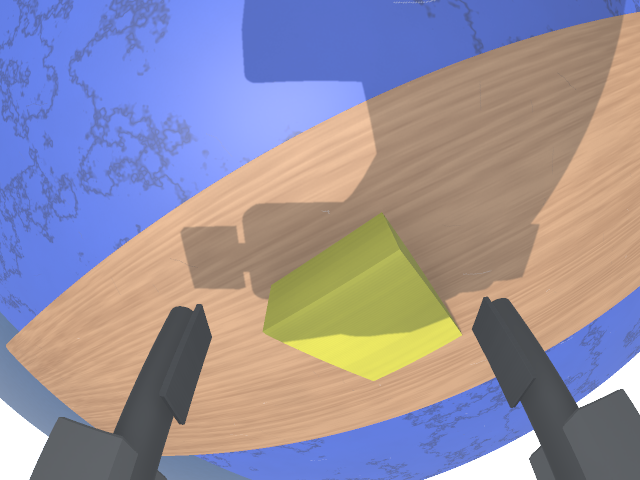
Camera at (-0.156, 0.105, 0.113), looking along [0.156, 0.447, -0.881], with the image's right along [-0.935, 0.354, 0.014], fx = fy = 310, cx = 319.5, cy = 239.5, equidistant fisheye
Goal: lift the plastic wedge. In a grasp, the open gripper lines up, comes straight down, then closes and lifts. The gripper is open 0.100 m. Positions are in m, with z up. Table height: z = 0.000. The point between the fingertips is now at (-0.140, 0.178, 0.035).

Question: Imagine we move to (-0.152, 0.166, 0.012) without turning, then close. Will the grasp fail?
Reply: Yes.

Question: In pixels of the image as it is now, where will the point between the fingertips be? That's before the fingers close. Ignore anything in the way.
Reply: (362, 248)
